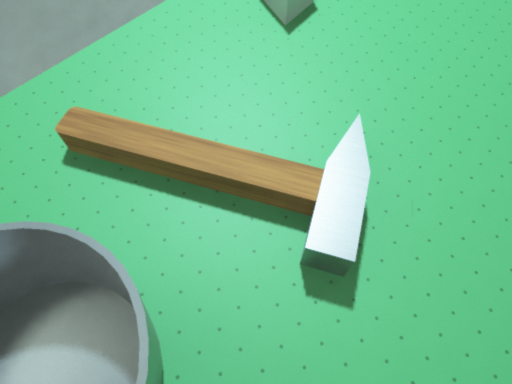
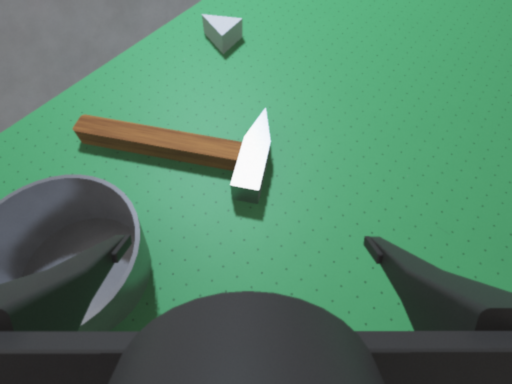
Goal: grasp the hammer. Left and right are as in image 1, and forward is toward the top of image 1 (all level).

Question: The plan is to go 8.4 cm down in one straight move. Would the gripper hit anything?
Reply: No
